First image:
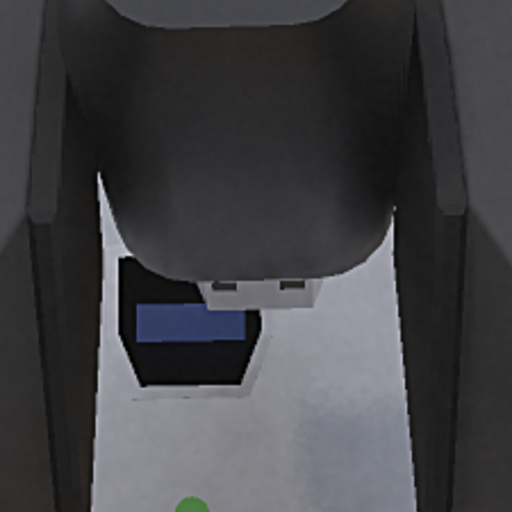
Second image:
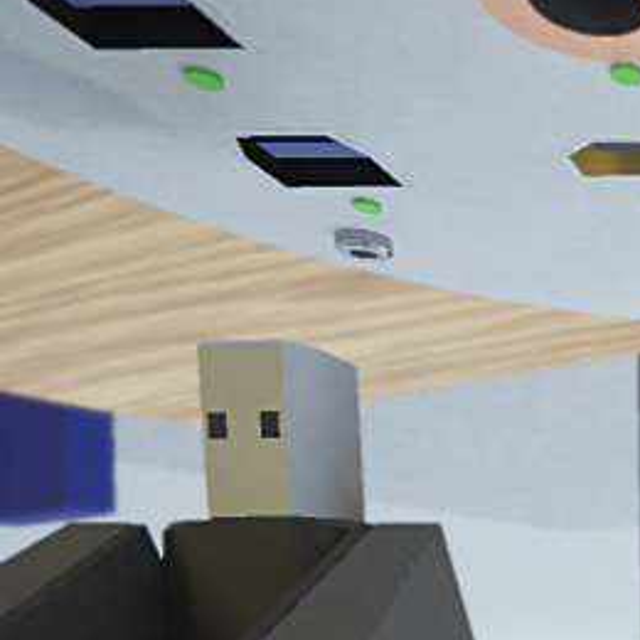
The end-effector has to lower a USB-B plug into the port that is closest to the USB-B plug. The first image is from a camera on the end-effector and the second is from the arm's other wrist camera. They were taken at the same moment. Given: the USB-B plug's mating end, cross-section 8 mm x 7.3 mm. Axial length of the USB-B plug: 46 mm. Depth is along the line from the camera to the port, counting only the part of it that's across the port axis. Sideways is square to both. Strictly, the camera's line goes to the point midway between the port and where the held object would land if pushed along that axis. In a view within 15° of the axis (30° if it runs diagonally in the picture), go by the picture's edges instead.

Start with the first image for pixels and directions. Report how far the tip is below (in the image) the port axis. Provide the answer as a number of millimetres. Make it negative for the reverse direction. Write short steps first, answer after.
Tip at (259, 244), port at (189, 319)
Gap along the axis ≈ 12.3 mm
Pushed straight in, it lands at (261, 287)
Its miss has a component of 32.0 px up in the image
Scale that way ≈ 16.84 px/mm
Offset = 32.0 / 16.84 = 1.9 mm
Answer: -1.9
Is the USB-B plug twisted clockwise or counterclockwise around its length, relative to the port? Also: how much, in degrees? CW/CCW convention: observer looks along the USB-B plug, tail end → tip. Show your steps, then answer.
Across its tip, its midline runs from (186, 246) to (333, 242)
Matched to the port, that would run from (186, 246) to (333, 242)
So it's rolled about 0°
Answer: 0°
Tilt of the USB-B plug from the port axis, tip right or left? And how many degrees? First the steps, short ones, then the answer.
Tip at (259, 244)
30 mm back along its center line: (242, 67)
If it were straight, that would be at (252, 95)
The difference has a component of 10.6 px left
At about 23.5 px/mm, that's 10.6 / 23.5 = 0.5 mm
Its tail end leans asin(0.5 / 30) = 1° that way, so its tip points right
Answer: Right, 1°
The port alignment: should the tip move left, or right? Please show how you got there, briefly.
Tip at (259, 244), port at (189, 319)
Gap along the axis ≈ 12.3 mm
Pushed straight in, it lands at (261, 287)
Its miss has a component of 71.7 px right
Scale that way ≈ 16.88 px/mm
Offset = 71.7 / 16.88 = 4.2 mm
Answer: Left
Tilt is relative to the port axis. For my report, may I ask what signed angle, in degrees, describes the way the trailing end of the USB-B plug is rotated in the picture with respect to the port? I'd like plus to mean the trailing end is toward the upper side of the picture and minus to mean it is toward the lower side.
+2°
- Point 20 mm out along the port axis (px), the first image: (175, 249)
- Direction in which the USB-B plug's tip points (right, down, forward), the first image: [0.04, 0.41, 0.91]
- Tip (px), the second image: (271, 352)
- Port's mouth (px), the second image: (314, 161)
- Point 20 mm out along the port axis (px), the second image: (320, 457)
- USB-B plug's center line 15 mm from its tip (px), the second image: (284, 568)
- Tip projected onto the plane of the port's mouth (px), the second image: (267, 174)
